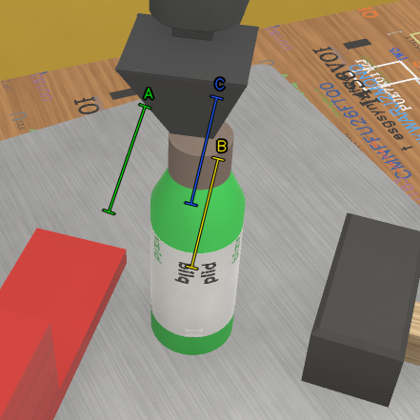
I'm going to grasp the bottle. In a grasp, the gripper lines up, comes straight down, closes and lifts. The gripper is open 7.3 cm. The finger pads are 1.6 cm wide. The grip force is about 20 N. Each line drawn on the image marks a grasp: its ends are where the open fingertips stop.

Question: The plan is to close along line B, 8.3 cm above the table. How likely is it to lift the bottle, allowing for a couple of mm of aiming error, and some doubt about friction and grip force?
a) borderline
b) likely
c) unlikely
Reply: b
